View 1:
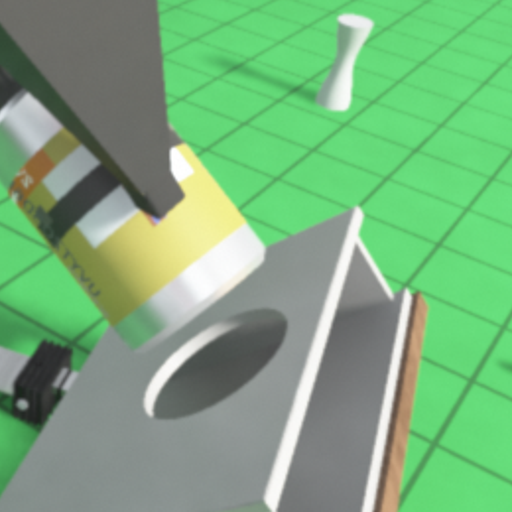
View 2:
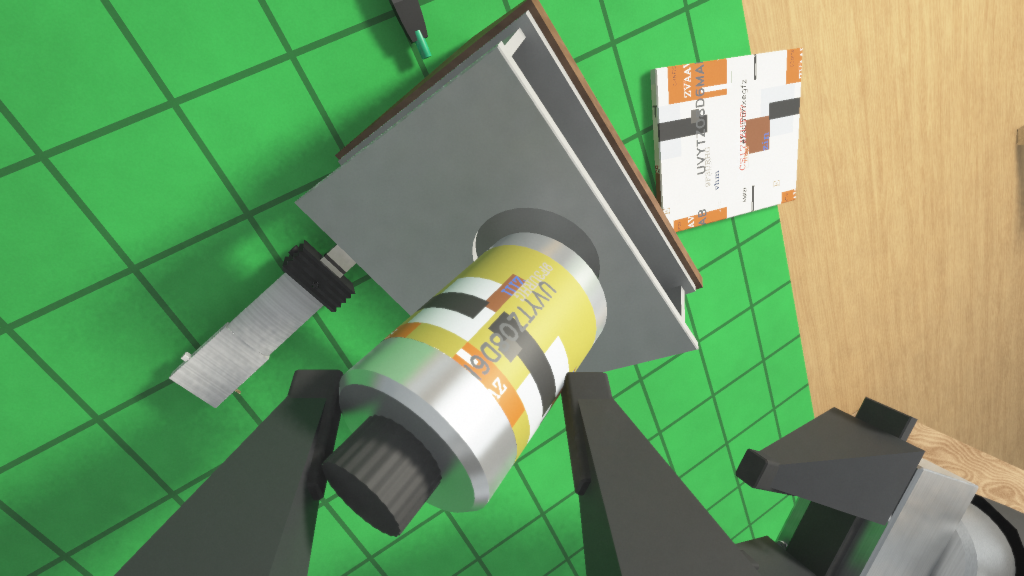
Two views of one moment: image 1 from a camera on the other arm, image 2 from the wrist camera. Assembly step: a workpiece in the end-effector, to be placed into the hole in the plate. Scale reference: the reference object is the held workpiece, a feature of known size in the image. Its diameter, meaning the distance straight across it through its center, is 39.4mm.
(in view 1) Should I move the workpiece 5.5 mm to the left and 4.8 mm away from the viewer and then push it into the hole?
No. Swing the workpiece's back end 2° to the right and 18° toward the viewer, pivoting on its leading end. Then make that move, and slide it straight in.
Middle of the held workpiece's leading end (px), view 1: [202, 306]
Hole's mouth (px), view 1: [213, 362]
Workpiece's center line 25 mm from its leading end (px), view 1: [136, 222]
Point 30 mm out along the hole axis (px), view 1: [145, 267]
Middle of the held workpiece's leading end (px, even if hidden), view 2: [545, 290]
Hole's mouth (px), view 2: [534, 263]
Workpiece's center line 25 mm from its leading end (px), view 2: [498, 343]
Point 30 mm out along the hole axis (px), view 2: [511, 331]
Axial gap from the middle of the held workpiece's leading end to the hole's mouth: 15.4 mm
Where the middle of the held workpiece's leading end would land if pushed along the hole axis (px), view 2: [554, 257]
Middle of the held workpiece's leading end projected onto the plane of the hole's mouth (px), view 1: [236, 355]
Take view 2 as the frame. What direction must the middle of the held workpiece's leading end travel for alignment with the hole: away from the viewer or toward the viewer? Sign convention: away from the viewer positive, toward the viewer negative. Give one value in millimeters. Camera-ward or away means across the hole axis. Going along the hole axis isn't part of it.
4.7
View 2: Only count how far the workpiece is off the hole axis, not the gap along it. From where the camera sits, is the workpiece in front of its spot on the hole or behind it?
in front
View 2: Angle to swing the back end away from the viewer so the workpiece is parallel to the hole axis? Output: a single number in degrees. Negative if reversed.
0
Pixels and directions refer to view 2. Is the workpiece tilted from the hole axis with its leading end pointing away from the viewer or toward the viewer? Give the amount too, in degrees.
0°
